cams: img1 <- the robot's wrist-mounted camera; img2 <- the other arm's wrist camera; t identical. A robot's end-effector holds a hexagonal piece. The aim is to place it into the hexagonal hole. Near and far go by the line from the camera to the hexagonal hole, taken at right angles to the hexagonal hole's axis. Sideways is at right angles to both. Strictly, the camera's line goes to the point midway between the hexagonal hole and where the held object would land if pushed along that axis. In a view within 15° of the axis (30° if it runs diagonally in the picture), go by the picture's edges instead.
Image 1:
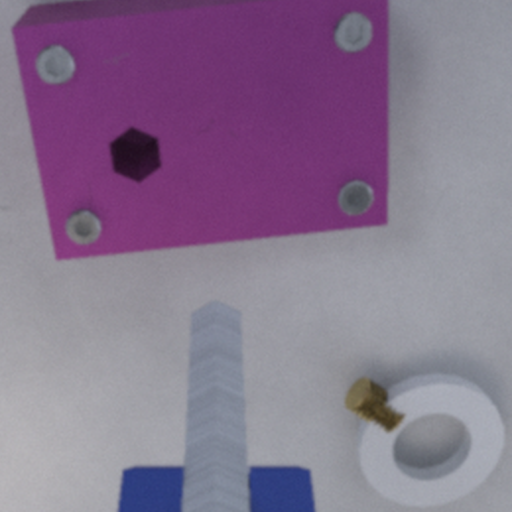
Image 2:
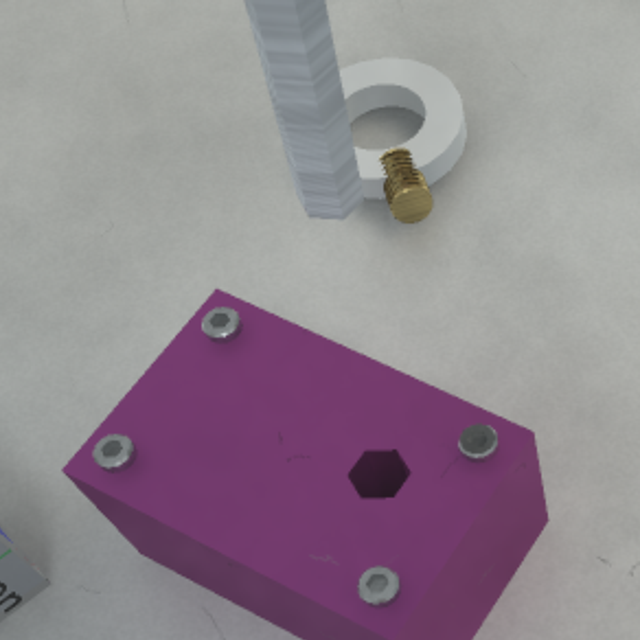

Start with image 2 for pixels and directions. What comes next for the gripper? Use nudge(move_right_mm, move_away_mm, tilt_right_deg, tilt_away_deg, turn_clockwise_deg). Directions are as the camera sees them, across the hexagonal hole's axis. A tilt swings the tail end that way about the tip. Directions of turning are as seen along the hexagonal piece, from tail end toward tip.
nudge(-6.8, -17.9, -5, 0, -3)
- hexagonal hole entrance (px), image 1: [135, 155]
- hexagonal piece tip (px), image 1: [216, 324]
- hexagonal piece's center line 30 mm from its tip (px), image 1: [216, 454]
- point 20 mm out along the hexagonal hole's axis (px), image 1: [132, 194]
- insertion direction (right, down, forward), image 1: [-0.05, -0.52, 0.85]
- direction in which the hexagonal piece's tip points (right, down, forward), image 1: [0.00, -0.58, 0.81]
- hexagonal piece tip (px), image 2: [331, 198]
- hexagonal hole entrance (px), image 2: [379, 474]
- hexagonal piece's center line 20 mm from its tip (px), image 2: [292, 34]
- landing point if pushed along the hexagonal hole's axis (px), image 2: [387, 359]
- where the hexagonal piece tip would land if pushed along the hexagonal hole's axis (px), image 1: [207, 250]
